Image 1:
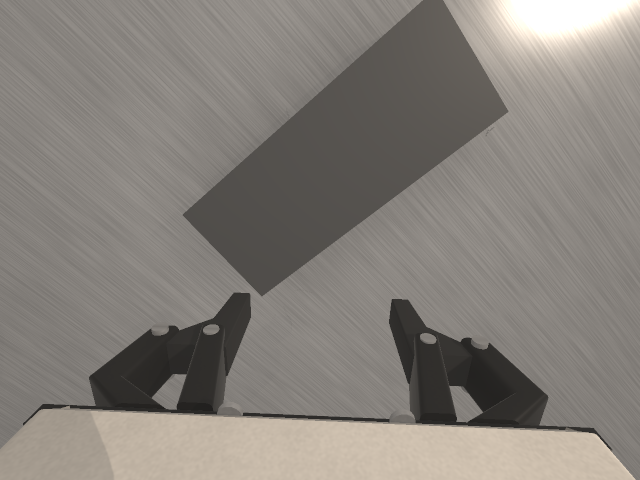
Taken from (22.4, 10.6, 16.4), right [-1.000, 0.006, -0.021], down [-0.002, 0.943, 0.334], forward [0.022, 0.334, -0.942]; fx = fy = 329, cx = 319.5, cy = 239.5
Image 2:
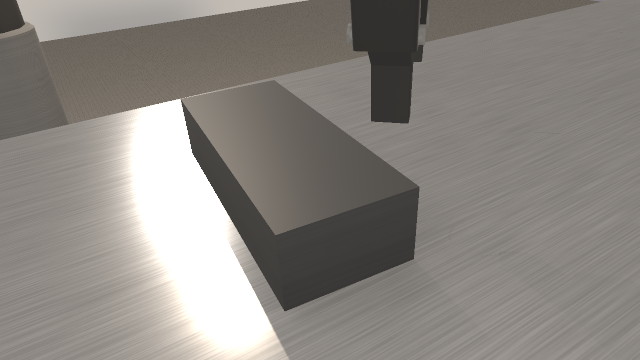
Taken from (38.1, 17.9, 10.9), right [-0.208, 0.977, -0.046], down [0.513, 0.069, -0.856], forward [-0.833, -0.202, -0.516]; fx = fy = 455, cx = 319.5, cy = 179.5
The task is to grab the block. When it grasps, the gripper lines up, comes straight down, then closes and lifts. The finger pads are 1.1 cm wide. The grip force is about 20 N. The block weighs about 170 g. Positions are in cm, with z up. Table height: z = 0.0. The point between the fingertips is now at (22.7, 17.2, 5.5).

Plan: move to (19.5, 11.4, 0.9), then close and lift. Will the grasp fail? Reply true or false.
true

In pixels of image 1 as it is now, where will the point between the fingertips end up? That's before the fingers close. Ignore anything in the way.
(393, 141)
